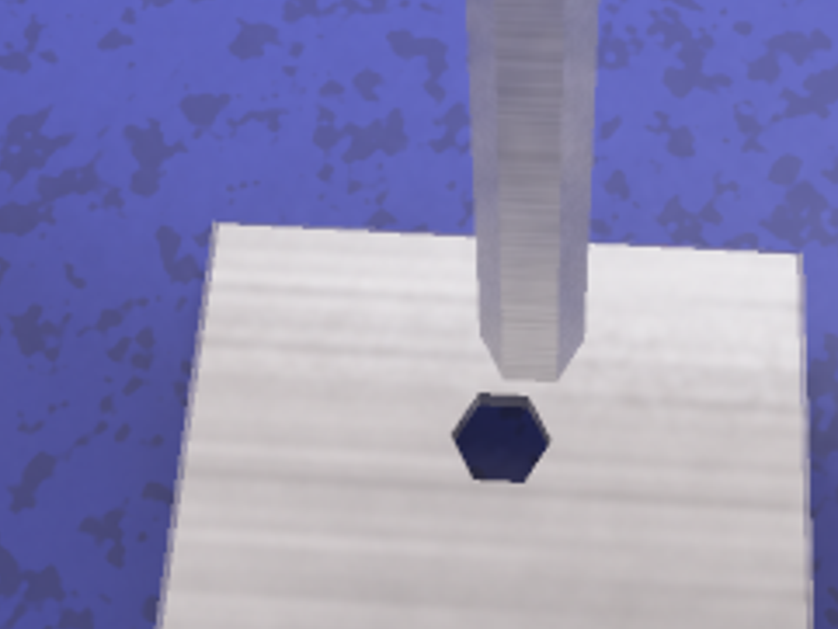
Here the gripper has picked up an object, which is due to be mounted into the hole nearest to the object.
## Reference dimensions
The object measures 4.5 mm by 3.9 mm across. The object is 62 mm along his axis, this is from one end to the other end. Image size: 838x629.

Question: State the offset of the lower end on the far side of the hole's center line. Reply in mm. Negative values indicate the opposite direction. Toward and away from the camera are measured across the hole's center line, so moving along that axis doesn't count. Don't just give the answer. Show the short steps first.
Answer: Lower end at [532, 339], hole at [501, 437]
Gap along the axis ≈ 16.7 mm
Pushed straight in, it lands at [528, 477]
Its miss has a component of 39.7 px toward the camera
Scale that way ≈ 20.41 px/mm
Offset = 39.7 / 20.41 = 1.9 mm
=> -1.9
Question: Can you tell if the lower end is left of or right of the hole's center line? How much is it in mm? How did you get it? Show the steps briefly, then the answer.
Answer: Lower end at [532, 339], hole at [501, 437]
Gap along the axis ≈ 16.7 mm
Pushed straight in, it lands at [528, 477]
Its miss has a component of 27.6 px right
Scale that way ≈ 20.52 px/mm
Offset = 27.6 / 20.52 = 1.3 mm
=> right, 1.3 mm
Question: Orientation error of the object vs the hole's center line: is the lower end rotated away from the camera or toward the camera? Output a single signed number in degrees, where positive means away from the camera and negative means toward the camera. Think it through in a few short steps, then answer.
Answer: If it were straight, the object would be seen about 23° from end-on
It's seen about 23° from end-on
Its top leans 23 - 23 = 0°
=> 0
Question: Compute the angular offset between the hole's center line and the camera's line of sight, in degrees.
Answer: 20 degrees
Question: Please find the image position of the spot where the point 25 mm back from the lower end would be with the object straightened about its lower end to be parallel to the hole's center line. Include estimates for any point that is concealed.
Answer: [540, 50]
